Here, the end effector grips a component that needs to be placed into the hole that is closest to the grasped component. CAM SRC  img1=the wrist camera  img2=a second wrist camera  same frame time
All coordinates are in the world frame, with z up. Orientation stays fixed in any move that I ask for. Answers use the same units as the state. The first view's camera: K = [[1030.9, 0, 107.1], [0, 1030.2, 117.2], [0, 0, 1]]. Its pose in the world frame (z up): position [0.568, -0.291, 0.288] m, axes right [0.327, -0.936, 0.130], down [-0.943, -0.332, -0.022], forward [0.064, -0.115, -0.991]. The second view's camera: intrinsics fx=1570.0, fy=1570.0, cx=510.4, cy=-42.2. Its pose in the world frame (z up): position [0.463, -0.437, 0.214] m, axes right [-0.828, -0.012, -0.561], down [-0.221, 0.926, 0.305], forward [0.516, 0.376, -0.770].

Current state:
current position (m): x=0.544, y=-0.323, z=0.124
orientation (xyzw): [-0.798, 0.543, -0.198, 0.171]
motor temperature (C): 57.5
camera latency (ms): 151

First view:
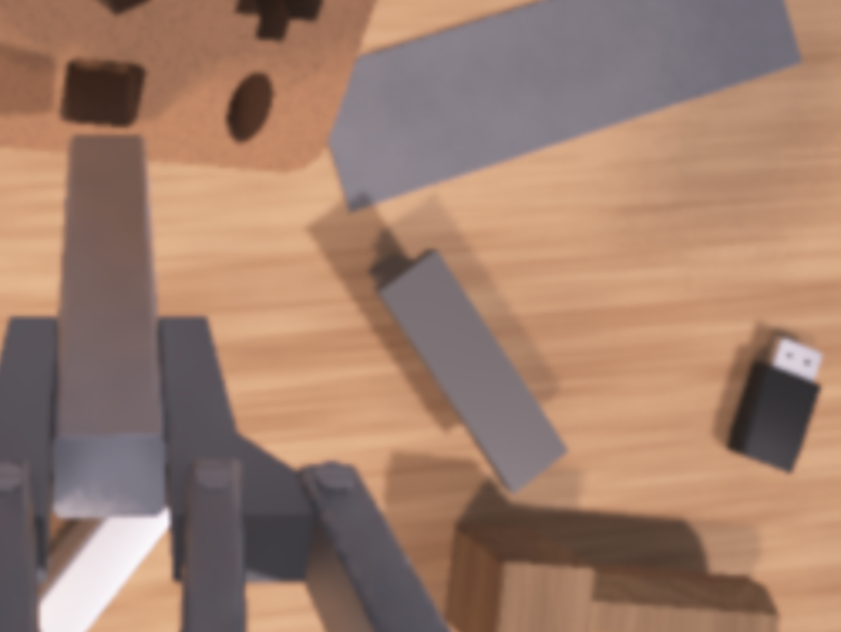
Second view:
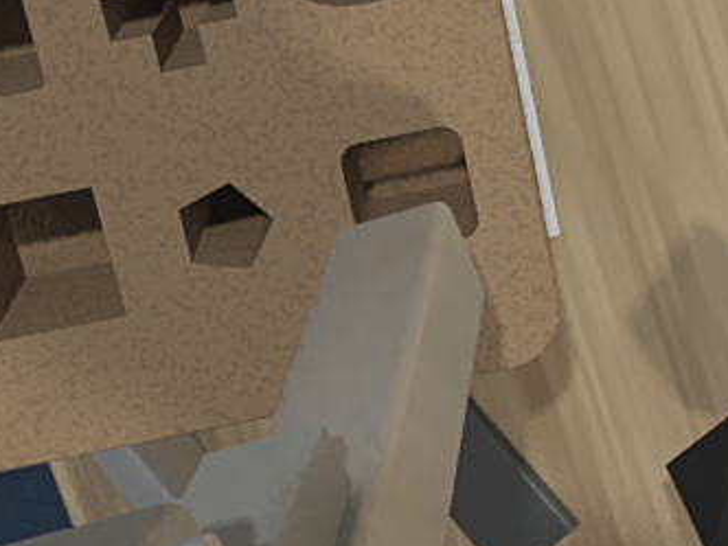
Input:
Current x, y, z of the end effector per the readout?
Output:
x=0.544, y=-0.323, z=0.124
